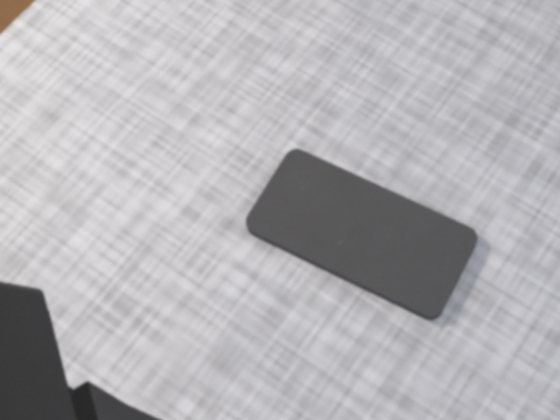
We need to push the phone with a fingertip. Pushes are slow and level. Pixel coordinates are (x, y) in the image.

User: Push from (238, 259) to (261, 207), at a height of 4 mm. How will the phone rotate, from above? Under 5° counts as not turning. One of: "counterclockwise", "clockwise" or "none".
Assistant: clockwise
